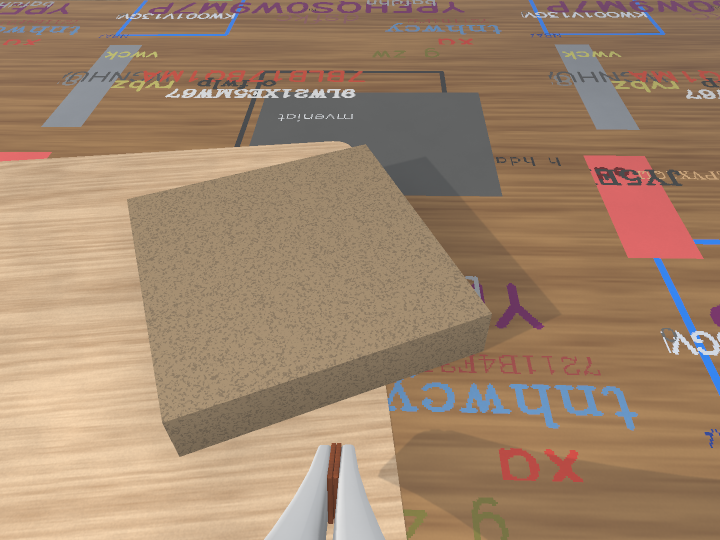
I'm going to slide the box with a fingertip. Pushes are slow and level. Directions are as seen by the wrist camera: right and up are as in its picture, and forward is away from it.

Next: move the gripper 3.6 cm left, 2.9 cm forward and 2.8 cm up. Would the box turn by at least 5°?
Yes

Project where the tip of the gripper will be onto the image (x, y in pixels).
(241, 358)

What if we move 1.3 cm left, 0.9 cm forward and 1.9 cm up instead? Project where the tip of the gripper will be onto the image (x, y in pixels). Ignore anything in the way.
(297, 397)

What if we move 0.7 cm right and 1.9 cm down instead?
(359, 524)
